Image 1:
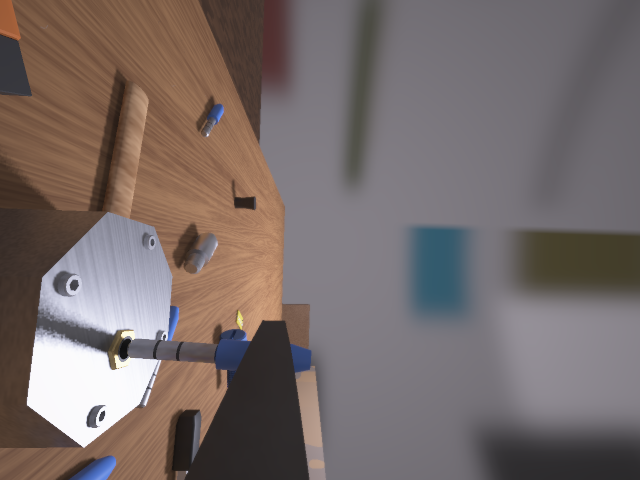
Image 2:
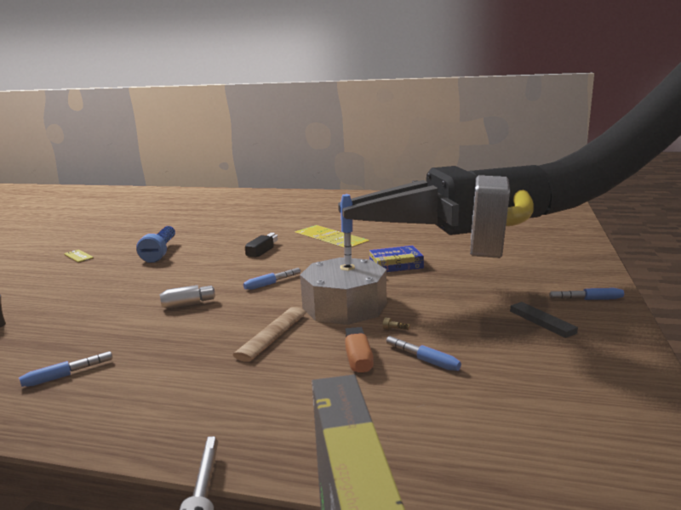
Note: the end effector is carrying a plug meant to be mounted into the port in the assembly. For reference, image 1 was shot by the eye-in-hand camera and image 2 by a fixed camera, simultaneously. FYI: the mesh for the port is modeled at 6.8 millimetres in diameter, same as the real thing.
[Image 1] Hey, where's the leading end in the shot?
[130, 347]
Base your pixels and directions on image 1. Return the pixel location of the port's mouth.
[125, 348]
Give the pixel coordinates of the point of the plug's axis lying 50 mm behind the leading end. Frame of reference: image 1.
[277, 357]
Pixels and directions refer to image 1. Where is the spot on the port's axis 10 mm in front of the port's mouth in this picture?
[155, 349]
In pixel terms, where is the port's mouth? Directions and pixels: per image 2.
[347, 266]
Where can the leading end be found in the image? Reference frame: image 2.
[348, 264]
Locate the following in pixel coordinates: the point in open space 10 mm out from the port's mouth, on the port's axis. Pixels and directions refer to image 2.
[347, 255]
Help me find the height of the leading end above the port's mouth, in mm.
2.2 mm
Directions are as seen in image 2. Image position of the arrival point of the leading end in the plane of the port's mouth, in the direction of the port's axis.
[348, 266]
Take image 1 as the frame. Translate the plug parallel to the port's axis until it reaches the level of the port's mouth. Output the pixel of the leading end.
[124, 347]
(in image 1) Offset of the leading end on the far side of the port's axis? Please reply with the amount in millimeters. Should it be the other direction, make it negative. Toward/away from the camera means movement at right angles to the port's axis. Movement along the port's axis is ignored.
-1.1
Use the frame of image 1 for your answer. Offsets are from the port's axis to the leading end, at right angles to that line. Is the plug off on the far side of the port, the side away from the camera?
No
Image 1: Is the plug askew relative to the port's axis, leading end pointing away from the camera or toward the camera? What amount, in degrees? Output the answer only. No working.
toward, 1°
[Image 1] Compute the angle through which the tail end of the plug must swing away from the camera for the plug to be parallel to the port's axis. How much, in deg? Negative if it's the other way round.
-1
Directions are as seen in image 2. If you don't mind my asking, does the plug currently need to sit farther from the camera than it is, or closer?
farther
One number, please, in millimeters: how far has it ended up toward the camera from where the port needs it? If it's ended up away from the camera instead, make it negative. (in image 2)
+0.8 mm
